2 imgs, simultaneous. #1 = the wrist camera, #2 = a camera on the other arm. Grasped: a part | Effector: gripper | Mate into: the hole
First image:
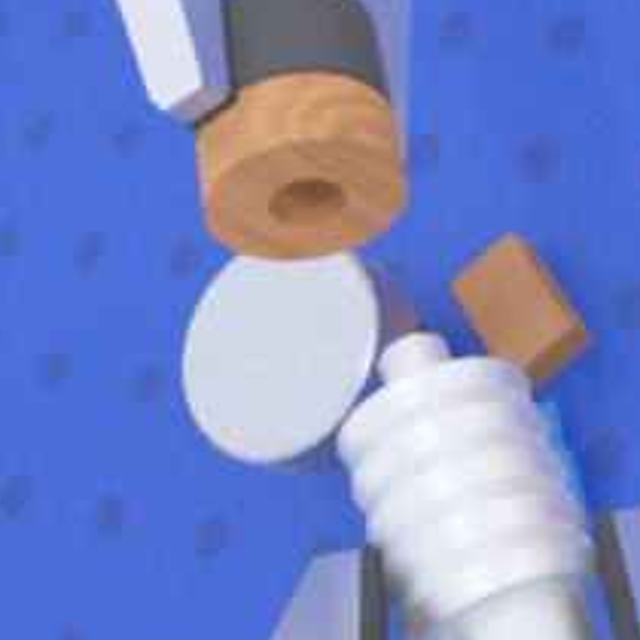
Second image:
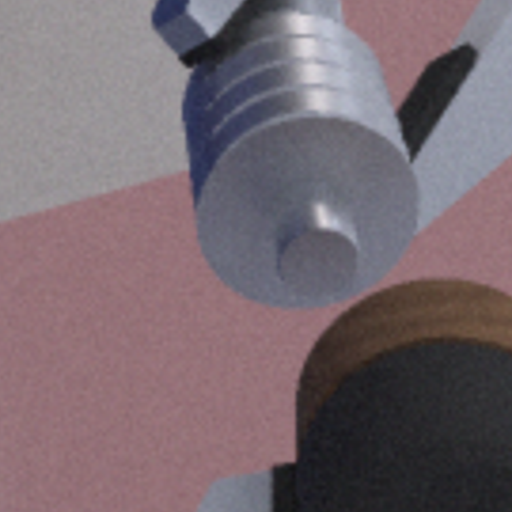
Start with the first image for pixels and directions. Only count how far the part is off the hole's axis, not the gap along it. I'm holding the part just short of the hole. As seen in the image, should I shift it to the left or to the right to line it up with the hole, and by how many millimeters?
To the left, 8.0 mm
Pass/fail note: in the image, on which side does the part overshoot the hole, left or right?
Right
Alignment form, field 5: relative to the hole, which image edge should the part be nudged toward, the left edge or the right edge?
Left edge
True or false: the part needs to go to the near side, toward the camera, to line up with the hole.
True
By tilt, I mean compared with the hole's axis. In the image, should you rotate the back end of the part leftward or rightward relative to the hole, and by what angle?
Leftward, 8°
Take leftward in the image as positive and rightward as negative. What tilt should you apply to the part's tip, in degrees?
-8°
